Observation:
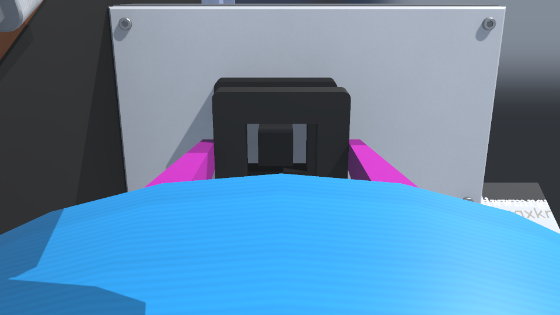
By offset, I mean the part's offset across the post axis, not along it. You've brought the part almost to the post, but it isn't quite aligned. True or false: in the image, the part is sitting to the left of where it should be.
False
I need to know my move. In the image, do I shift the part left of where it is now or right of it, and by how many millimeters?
Left of it, 2 mm
